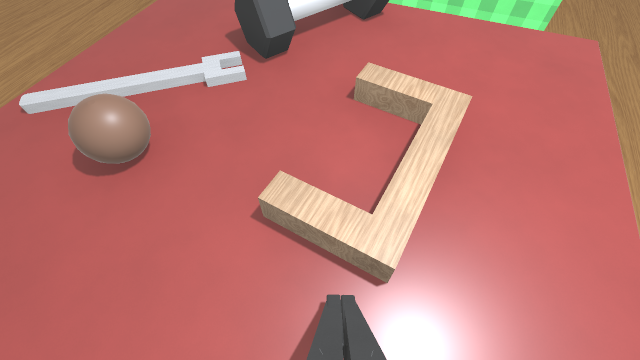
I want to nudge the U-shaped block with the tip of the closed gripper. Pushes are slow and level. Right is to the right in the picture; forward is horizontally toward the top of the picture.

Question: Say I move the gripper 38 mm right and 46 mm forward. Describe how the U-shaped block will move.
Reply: It slides, and turns counterclockwise by about 10° (seen from above).

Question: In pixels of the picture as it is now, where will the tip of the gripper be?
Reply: [395, 229]
